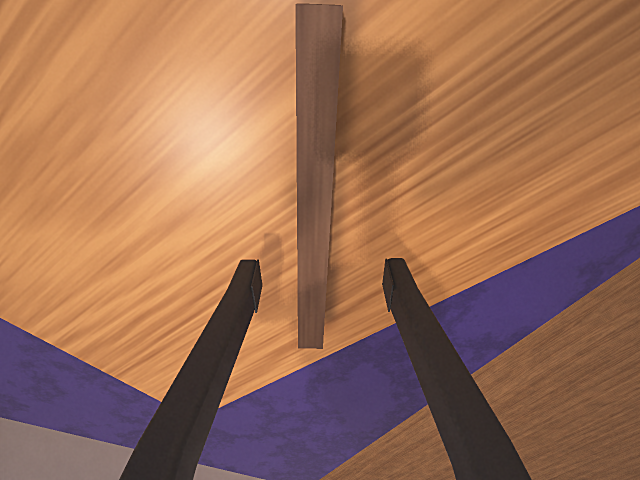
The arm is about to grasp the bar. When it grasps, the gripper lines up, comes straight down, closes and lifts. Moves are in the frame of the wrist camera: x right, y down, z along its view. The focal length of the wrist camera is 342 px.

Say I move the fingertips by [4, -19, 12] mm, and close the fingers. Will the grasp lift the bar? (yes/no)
no

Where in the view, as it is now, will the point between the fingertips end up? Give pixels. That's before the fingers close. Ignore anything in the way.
[329, 233]

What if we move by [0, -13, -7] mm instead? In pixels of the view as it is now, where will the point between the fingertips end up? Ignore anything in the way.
[322, 245]

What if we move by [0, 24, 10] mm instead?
[321, 316]

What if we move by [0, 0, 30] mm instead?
[322, 267]

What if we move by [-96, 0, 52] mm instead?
[171, 264]

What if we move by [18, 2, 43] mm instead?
[350, 269]

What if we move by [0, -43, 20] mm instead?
[321, 190]

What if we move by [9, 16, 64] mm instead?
[334, 286]

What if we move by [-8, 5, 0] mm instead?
[305, 282]
